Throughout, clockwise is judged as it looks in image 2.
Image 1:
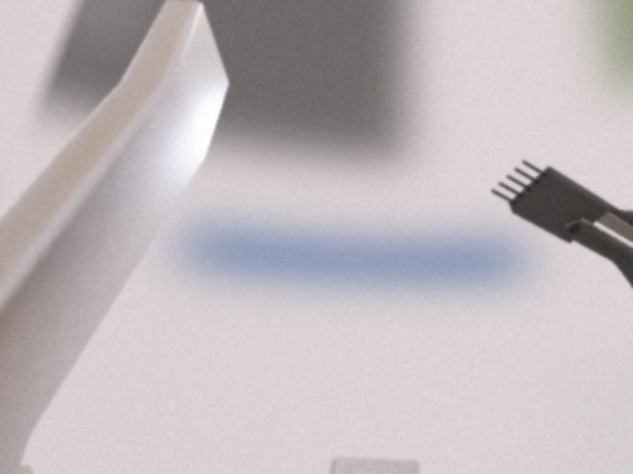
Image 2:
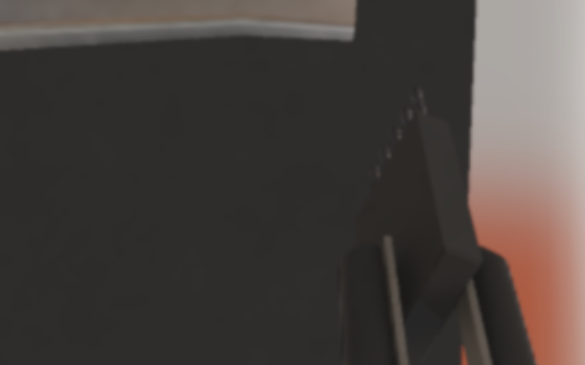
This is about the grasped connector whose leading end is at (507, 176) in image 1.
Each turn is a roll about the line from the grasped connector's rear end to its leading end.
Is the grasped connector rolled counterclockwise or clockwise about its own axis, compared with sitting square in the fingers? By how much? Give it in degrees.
22.4° clockwise
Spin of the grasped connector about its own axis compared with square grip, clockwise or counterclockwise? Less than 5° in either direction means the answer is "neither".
clockwise
